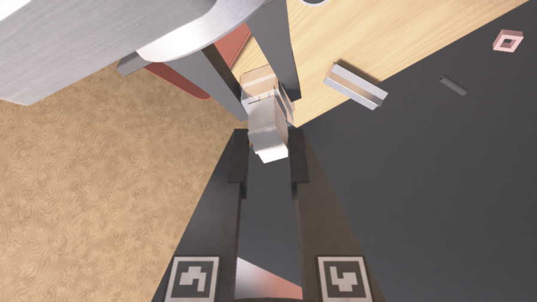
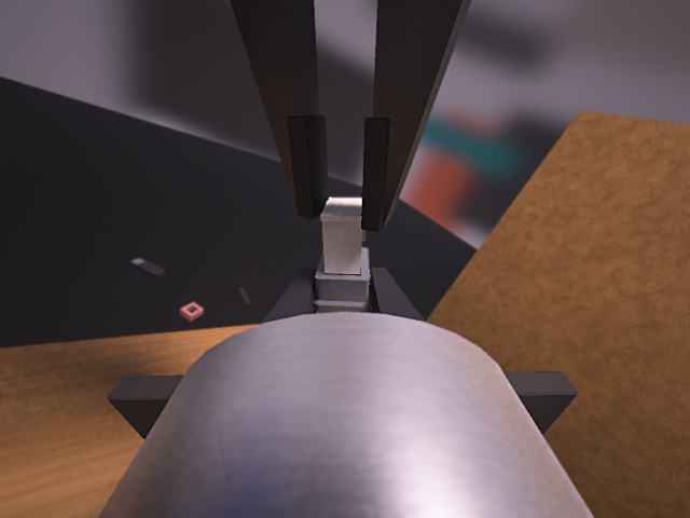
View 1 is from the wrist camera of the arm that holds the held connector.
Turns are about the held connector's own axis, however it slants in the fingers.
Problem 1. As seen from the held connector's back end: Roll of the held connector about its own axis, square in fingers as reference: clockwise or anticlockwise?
anticlockwise

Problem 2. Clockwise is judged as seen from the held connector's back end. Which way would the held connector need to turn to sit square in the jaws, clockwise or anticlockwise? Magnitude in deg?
22° clockwise
